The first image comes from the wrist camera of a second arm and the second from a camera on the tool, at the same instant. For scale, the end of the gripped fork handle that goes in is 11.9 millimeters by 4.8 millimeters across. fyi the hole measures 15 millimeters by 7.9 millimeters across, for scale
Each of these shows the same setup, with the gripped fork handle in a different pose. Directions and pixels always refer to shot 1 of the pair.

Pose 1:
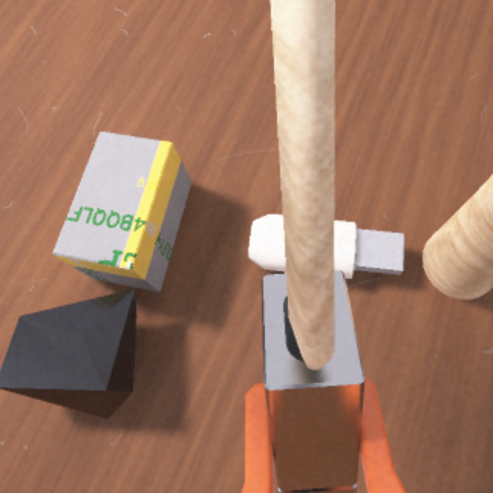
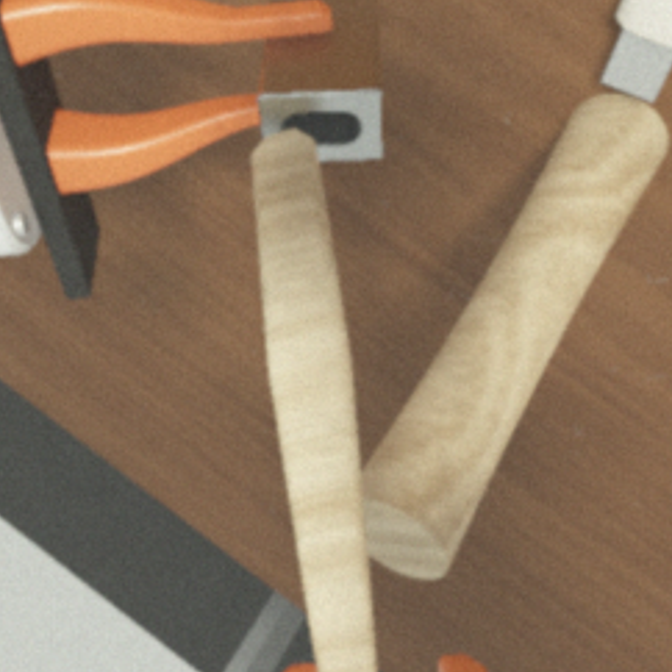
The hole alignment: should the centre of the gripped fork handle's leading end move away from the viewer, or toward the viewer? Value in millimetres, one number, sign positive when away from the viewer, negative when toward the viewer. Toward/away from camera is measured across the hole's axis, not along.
7

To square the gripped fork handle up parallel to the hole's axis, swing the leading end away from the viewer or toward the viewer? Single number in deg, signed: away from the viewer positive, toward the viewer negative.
7
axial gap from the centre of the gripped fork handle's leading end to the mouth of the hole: 3 mm

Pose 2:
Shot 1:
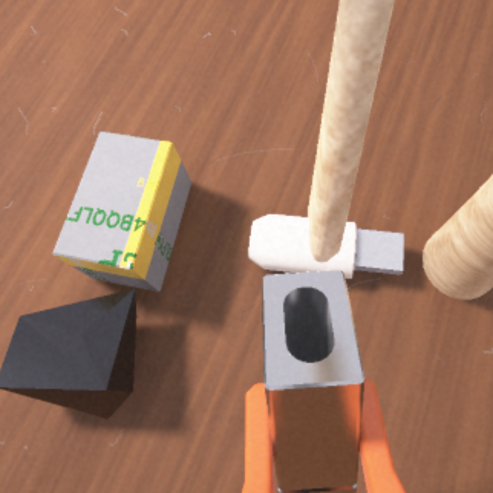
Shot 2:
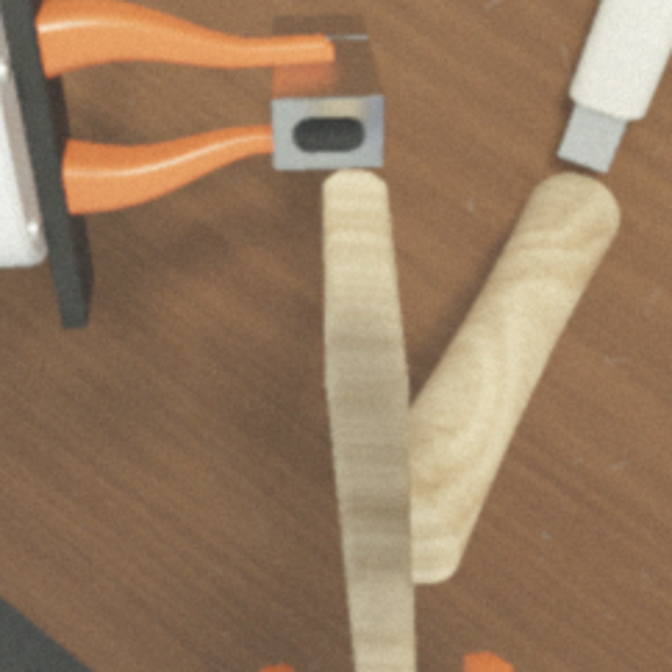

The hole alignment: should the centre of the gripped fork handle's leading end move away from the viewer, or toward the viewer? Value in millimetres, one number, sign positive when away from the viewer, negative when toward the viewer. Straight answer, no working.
-4

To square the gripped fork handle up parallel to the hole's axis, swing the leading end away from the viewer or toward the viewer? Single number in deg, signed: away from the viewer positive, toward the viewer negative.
-1
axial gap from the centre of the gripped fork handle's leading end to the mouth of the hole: 14 mm

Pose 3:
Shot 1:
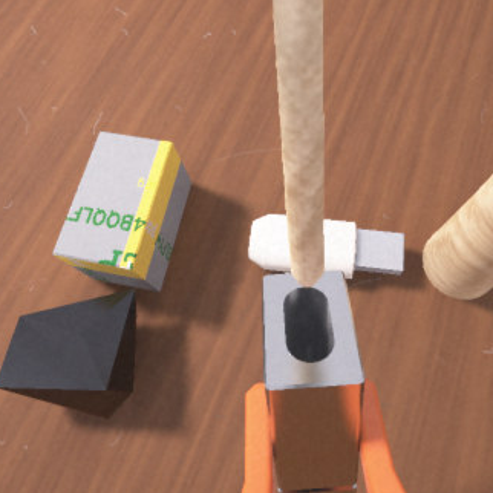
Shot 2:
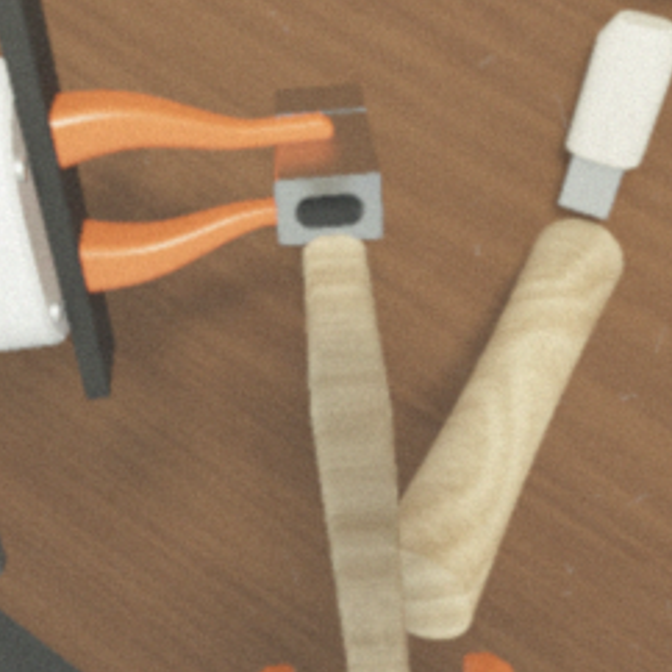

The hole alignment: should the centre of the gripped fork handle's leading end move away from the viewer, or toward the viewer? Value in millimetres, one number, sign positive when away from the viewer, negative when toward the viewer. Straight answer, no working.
0

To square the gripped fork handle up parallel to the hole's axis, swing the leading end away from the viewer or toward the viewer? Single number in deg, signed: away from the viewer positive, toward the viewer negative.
0
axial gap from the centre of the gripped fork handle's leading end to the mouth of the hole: 13 mm

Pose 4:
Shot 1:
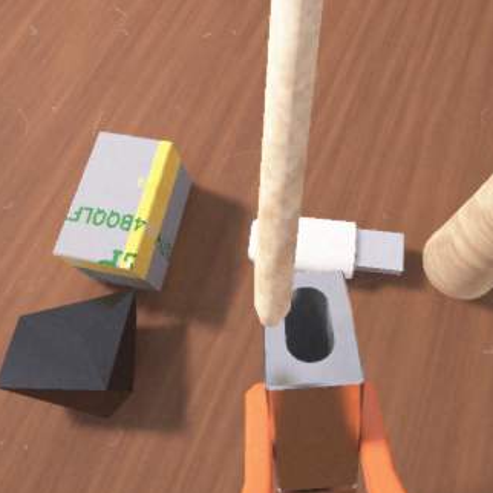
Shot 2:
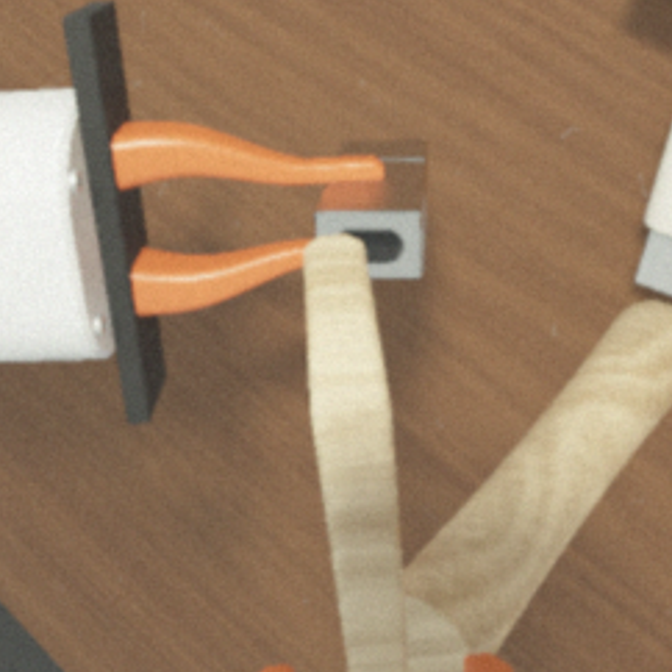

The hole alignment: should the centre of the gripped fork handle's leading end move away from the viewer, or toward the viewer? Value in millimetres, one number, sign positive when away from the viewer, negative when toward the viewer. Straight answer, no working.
6

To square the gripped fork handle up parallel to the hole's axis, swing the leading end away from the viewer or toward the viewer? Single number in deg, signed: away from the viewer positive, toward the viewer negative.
9
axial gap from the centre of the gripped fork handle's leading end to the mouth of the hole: 12 mm

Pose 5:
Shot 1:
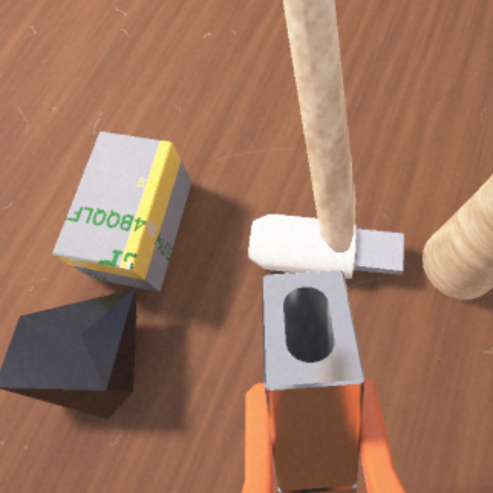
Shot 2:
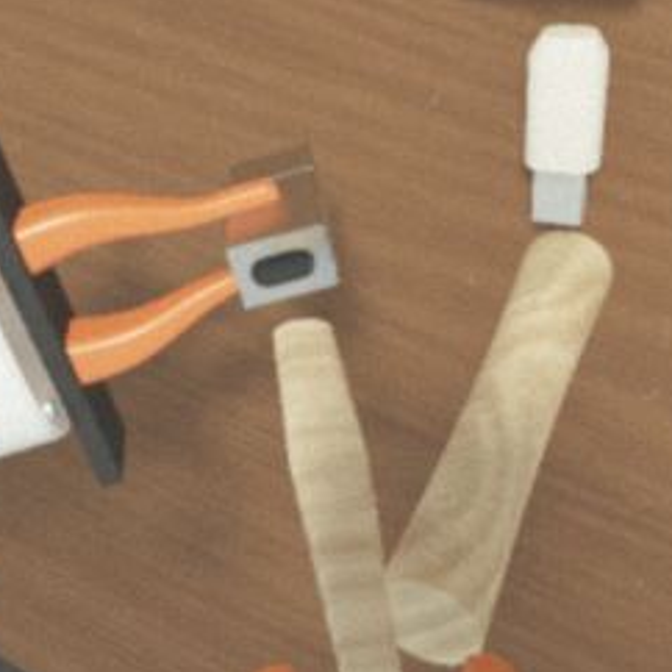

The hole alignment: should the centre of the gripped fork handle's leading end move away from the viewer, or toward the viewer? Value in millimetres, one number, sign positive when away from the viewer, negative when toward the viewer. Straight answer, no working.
-3

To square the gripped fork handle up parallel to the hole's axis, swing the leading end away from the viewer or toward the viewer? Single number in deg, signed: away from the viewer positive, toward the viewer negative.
3
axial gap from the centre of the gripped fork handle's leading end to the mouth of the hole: 18 mm

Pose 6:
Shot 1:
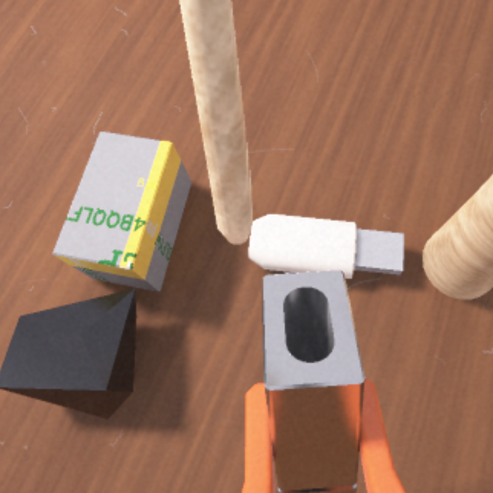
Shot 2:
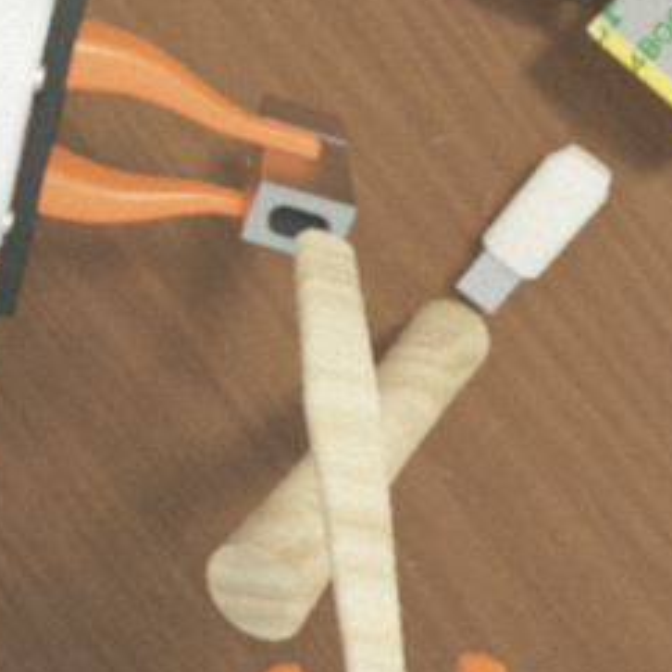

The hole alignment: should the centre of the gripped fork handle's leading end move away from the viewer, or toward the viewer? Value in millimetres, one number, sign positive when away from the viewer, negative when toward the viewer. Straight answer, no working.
-1

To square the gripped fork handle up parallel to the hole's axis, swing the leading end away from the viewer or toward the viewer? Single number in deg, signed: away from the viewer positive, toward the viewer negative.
1
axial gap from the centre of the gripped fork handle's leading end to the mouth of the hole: 22 mm
